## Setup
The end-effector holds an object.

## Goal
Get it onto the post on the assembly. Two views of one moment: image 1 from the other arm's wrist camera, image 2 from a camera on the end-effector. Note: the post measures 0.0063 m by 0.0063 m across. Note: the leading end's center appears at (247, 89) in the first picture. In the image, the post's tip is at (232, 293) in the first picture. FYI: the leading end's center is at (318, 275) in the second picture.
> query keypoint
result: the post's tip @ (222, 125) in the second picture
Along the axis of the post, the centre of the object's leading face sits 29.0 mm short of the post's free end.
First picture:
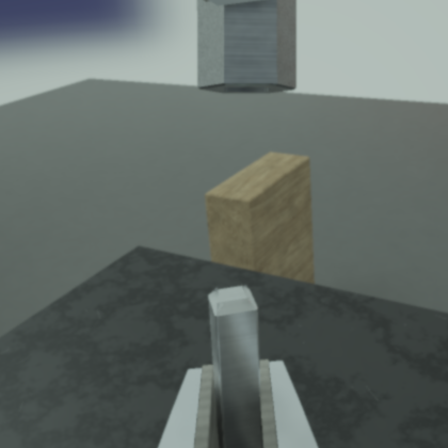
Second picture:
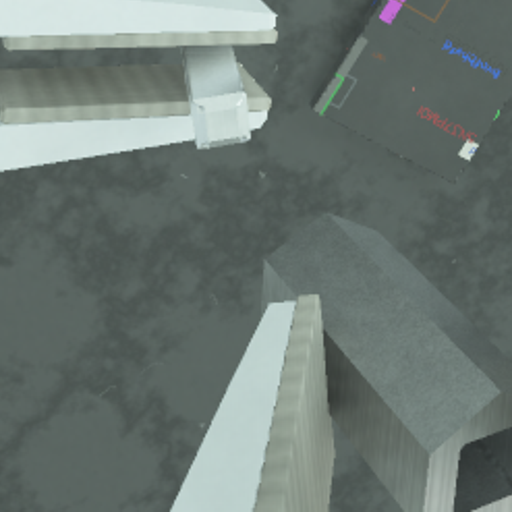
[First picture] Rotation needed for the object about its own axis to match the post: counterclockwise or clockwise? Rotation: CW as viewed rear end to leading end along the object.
Counterclockwise
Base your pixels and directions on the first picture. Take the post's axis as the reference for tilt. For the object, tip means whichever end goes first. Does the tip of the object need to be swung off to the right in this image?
Yes.
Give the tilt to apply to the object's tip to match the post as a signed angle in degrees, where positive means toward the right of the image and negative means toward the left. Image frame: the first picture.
+2°
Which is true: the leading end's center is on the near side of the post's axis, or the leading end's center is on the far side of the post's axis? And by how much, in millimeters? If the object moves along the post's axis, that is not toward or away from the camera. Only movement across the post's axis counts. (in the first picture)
Far side, 7.1 mm
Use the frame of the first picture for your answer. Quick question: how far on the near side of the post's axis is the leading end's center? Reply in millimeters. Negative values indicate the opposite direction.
-7.1
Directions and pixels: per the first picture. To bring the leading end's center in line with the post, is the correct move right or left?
Left
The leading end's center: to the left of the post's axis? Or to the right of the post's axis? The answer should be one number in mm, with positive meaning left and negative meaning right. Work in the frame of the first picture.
-3.6
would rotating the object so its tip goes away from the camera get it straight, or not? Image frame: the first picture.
yes
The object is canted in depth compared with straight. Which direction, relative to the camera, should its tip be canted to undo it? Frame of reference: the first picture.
Away from the camera
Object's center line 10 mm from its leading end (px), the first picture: (247, 19)
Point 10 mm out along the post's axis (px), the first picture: (228, 232)
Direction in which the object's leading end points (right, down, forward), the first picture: [0.00, 1.00, 0.03]
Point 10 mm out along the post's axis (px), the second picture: (230, 160)
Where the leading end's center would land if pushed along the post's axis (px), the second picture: (279, 153)
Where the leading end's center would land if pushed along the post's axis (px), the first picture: (254, 269)
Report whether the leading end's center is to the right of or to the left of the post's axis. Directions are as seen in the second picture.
Right
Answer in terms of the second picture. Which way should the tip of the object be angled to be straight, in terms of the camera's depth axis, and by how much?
Away from the camera, 8°
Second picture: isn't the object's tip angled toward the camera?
yes
